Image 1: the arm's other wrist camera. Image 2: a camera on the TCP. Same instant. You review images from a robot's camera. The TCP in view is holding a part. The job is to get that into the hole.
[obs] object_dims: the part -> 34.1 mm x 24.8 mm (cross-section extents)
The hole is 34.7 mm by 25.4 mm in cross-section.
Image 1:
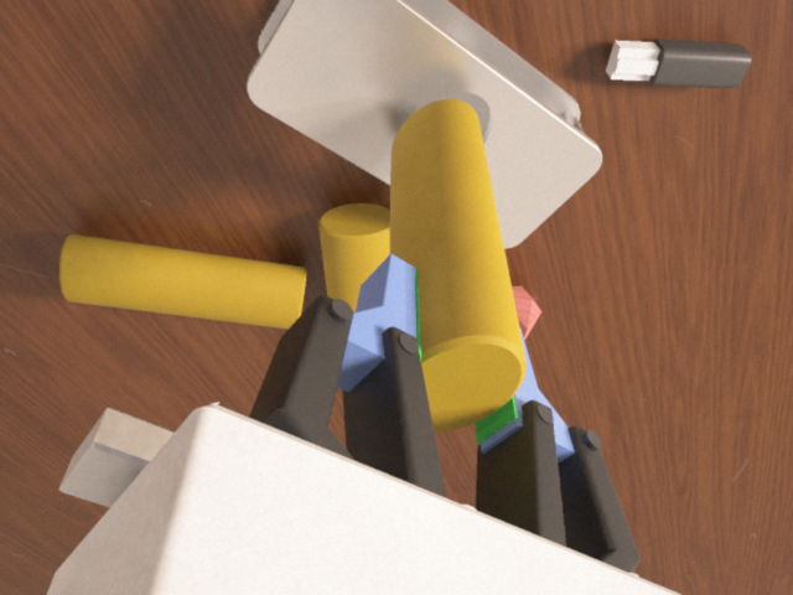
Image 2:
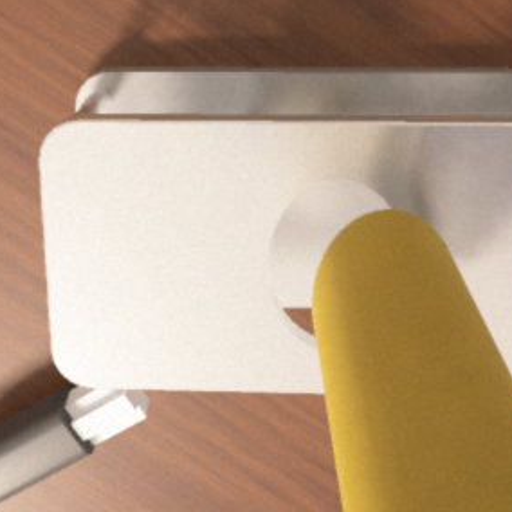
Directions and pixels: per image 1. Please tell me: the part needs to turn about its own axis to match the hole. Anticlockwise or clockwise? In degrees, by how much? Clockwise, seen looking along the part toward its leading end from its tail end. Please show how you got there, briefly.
Across its leading end, its midline runs from [407, 123] to [460, 160]
Matched to the hole, that would run from [406, 123] to [460, 159]
So it's rolled about 0°
Final answer: 0 deg
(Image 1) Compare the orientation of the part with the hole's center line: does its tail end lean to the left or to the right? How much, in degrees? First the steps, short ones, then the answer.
Leading end at [434, 142]
50 mm back along its center line: [442, 235]
If it were straight, that would be at [448, 238]
The difference has a component of 5.9 px to the left
At about 3.72 px/mm, that's 5.9 / 3.72 = 1.6 mm
Its tail end leans asin(1.6 / 50) = 2° that way, so its leading end points to the right
Final answer: 2 deg left
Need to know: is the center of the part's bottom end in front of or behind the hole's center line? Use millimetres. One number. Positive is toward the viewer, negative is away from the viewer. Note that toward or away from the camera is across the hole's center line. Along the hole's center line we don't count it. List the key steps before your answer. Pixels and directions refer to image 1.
Image 1: leading end at [434, 142], hole at [448, 136]
Image 2: leading end at [384, 298], hole at [337, 268]
Let g be the gap along the axis, d the offset away from image 1's camera, and s the offset to the right in image 1
s ≈ -4.9 mm
In image 1 it looks 1.0 mm out along the axis: 0.51 g + 0.86 d + 0.02 s = 1.0
In image 2 it looks 5.9 mm out along the axis: 0.45 g - 0.69 d + 0.56 s = 5.9
Solving: g = 11.1 mm, d = -5.3 mm
Final answer: 5.3
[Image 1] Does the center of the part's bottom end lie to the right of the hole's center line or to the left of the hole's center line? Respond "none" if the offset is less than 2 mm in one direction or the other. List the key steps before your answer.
Leading end at [434, 142], hole at [448, 136]
Gap along the axis ≈ 11.1 mm
Pushed straight in, it lands at [431, 125]
Its miss has a component of 14.6 px to the left
Scale that way ≈ 2.96 px/mm
Offset = 14.6 / 2.96 = 4.9 mm
Final answer: left
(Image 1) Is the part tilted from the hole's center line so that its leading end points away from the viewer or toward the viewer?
away
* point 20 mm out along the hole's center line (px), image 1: [454, 168]
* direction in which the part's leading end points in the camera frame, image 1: [0.00, -0.67, 0.74]
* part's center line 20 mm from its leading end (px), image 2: [404, 363]
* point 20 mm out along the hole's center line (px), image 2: [344, 324]
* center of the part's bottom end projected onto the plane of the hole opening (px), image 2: [377, 268]
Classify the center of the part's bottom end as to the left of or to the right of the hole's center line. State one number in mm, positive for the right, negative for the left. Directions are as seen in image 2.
7.1
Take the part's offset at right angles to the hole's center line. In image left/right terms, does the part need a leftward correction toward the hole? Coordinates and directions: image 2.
Yes
